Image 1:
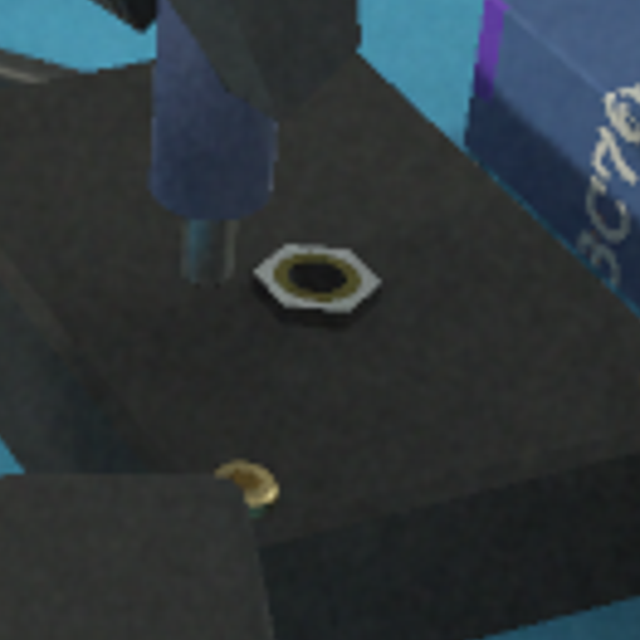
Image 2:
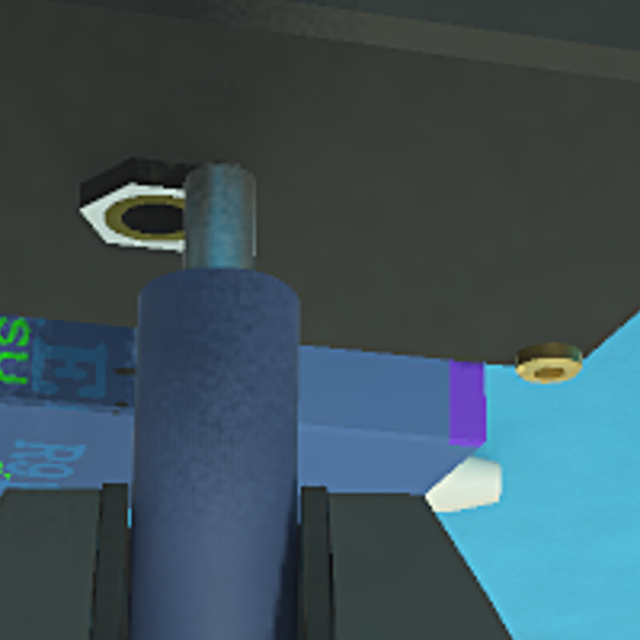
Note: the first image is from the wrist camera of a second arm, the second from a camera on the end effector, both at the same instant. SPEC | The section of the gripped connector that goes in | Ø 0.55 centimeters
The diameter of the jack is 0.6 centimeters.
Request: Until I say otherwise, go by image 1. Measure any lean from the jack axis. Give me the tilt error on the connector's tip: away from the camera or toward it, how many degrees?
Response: Away from the camera, 1.7°
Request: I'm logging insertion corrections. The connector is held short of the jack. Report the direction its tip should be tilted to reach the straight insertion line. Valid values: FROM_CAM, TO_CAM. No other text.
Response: TO_CAM
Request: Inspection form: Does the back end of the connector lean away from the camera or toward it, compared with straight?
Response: The back end leans 1.7° toward the camera.
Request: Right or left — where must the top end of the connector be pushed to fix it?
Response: It must be pushed to the right.
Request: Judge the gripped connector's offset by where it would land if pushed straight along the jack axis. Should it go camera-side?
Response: No.
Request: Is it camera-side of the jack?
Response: Yes.
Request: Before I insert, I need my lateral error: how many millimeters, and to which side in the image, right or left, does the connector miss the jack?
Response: 11 mm, left
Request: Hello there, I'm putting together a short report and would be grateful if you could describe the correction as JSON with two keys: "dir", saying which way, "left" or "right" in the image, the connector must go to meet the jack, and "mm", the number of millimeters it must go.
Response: {"dir": "right", "mm": 11}
